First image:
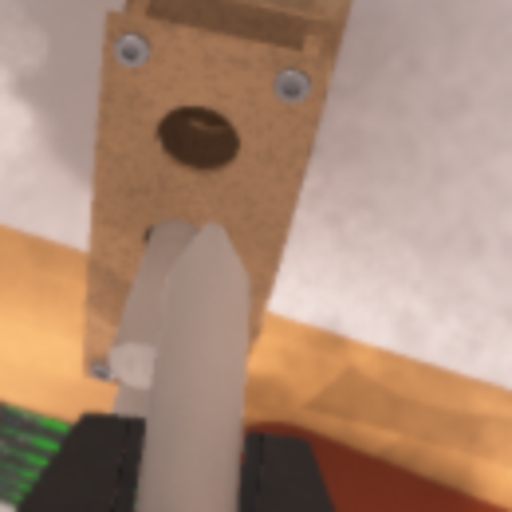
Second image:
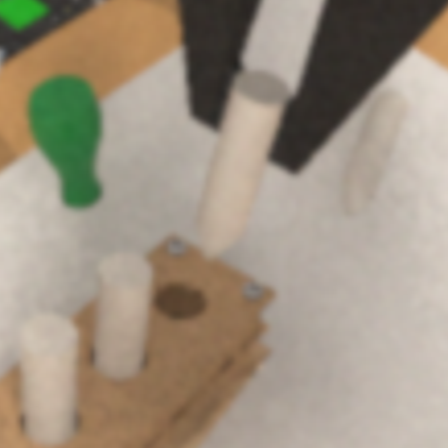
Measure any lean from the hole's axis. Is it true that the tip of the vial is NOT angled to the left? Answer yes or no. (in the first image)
no
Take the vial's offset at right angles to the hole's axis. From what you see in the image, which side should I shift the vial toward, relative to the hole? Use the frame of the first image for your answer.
The left
